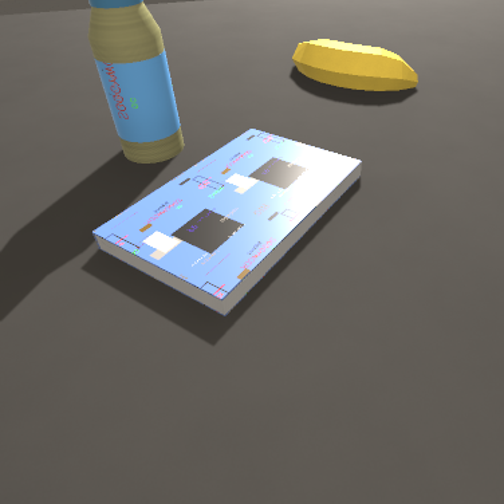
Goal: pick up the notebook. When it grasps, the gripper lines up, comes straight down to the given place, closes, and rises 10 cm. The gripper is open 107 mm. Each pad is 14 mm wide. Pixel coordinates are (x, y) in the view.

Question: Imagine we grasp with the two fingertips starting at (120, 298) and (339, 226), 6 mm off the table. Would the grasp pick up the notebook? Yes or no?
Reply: No
